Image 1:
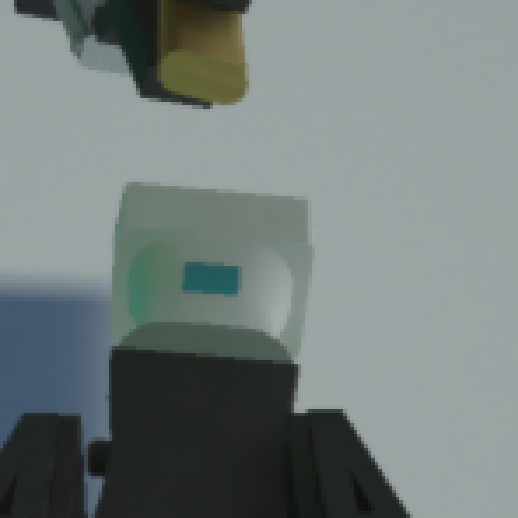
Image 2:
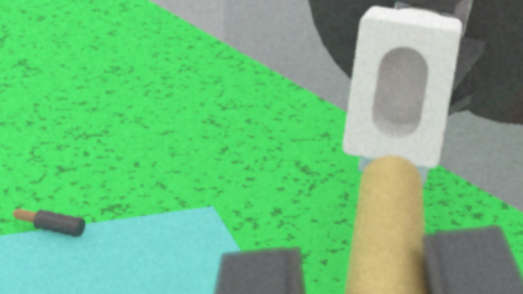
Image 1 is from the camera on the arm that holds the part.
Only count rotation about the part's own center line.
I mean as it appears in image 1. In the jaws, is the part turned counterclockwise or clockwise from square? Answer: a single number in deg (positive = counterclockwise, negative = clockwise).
-5
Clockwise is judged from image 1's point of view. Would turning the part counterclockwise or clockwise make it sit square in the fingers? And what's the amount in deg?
counterclockwise, 5°
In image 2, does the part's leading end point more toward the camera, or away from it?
toward
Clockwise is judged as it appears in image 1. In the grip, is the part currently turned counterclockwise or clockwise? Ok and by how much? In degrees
clockwise, 5°
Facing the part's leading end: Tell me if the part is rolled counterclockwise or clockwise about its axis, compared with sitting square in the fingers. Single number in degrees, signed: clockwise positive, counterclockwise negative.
-5
